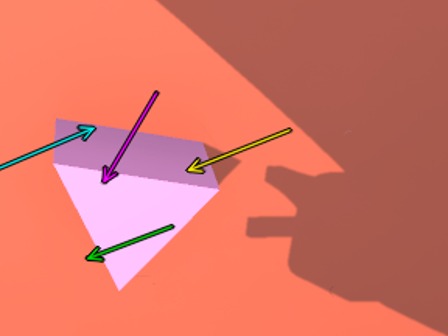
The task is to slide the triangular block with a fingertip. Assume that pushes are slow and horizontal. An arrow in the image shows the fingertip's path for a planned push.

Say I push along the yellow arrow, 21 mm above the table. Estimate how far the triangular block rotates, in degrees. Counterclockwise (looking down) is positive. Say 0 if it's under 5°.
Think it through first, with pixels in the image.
The push goes from (289, 130) to (188, 170).
In the image, it goes mostly left.
The center of mass is at (127, 191).
The push's line passes through the center of mass.
Pushing left, through the center of mass, slides it with almost no turn.
Answer: 0
